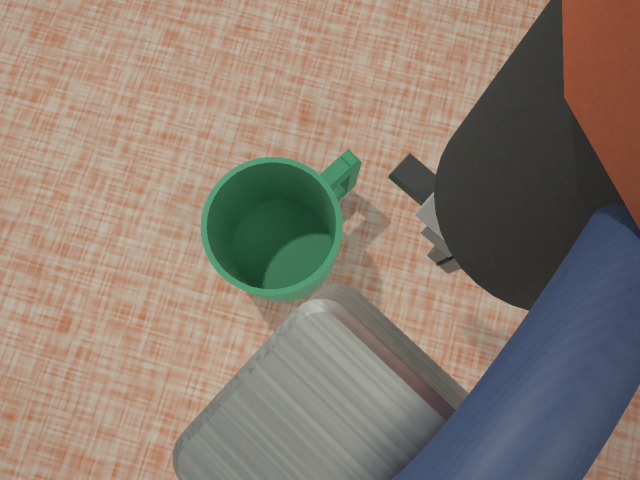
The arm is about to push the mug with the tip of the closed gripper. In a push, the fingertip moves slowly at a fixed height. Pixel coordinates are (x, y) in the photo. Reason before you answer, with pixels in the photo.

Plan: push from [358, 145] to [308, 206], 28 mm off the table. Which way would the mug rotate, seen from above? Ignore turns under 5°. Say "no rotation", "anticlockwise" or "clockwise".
Center of mass: [285, 233]
Looking along the push, its line passes 1 mm right of the center of mass.
That leaves almost no lever to turn it.
Answer: no rotation
